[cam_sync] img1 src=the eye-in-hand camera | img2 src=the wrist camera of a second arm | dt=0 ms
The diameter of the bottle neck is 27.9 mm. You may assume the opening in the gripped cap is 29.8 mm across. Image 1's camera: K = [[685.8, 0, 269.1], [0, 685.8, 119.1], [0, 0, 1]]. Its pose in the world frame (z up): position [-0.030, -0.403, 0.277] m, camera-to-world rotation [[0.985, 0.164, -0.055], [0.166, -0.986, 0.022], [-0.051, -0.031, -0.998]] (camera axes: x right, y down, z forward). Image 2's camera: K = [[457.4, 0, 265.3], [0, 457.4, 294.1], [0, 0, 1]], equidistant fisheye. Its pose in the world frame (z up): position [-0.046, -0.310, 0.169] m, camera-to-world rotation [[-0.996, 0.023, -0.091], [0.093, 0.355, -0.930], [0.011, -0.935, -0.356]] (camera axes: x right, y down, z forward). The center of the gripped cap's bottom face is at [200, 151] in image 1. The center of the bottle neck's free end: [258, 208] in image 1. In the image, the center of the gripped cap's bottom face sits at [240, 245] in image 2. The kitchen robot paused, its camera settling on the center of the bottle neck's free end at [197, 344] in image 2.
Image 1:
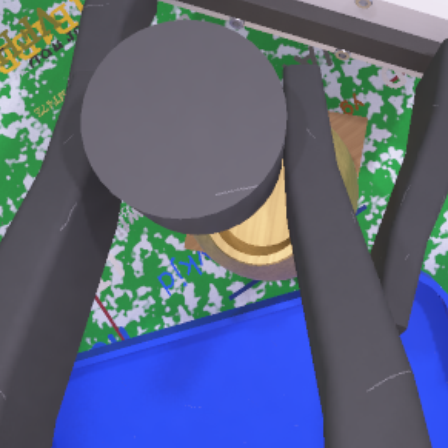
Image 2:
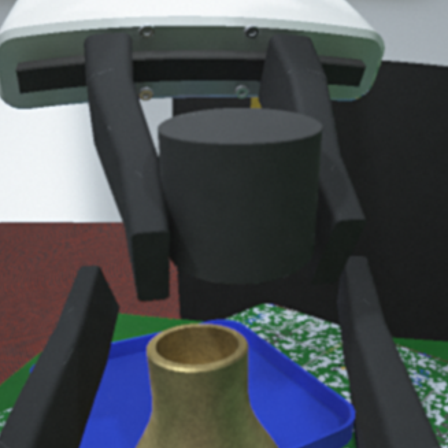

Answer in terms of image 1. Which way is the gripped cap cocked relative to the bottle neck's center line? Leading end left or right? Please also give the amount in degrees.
left, 3.0°
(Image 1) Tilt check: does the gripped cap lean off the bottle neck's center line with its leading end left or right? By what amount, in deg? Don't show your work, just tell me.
left, 3.0°
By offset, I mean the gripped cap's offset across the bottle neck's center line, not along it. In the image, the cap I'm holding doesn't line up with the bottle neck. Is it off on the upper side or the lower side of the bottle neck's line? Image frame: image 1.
upper
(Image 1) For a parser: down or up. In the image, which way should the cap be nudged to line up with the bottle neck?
down
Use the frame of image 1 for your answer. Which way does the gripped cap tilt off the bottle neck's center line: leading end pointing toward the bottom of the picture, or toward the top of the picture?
down
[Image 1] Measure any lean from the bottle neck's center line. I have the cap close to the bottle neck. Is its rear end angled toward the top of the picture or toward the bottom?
Top
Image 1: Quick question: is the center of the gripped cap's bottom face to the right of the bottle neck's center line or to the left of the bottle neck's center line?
left
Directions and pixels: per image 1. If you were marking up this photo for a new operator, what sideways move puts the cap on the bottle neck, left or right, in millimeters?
Right, 9.4 mm
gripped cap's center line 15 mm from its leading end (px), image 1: [192, 134]
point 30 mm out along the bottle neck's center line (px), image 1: [248, 223]
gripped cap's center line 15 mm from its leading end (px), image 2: [240, 182]
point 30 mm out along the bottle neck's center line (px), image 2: [192, 235]
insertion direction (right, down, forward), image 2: [-0.01, 0.93, 0.36]
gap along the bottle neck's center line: 30.3 mm
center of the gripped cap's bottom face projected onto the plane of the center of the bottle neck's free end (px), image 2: [241, 365]
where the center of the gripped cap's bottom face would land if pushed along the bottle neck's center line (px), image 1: [219, 149]
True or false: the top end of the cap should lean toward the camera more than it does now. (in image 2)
False
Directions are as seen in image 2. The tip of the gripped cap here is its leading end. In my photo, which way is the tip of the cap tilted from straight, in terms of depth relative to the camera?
Away from the camera
